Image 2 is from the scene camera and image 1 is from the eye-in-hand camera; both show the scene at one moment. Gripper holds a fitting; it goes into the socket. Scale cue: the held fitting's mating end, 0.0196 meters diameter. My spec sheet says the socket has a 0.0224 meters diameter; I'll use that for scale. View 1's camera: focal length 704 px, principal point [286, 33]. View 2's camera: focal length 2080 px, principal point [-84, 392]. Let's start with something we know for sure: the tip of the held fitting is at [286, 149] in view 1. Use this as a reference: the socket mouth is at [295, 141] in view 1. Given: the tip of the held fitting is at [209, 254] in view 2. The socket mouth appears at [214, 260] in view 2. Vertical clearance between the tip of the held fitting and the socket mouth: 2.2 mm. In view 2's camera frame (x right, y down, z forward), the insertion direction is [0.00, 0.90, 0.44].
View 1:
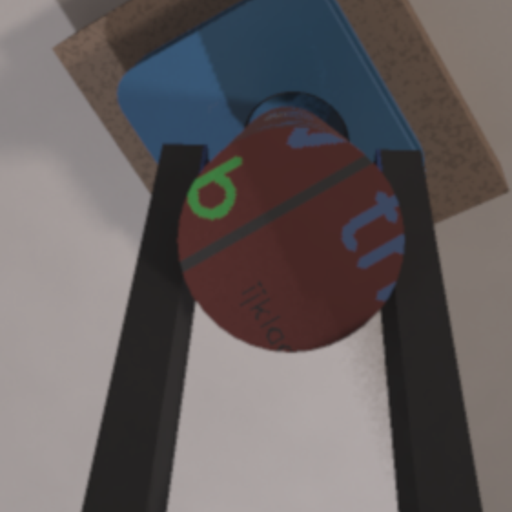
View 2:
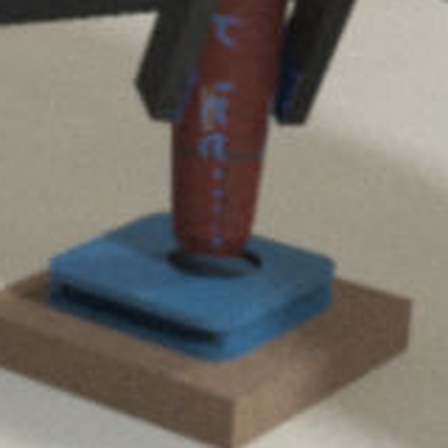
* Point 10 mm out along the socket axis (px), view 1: [289, 162]
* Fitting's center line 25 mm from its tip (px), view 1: [288, 174]
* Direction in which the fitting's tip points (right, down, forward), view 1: [-0.01, -0.02, 1.00]
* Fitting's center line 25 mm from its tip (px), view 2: [217, 153]
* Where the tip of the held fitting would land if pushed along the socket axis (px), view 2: [209, 262]
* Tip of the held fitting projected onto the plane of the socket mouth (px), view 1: [288, 144]
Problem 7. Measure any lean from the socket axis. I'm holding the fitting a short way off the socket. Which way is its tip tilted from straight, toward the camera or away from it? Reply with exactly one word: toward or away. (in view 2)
toward
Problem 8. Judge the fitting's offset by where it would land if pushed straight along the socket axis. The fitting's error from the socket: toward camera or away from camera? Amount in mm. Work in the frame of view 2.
Toward camera, 1.4 mm.
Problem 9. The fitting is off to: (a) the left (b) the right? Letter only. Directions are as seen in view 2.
a
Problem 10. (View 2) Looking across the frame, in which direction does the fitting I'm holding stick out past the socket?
To the left.
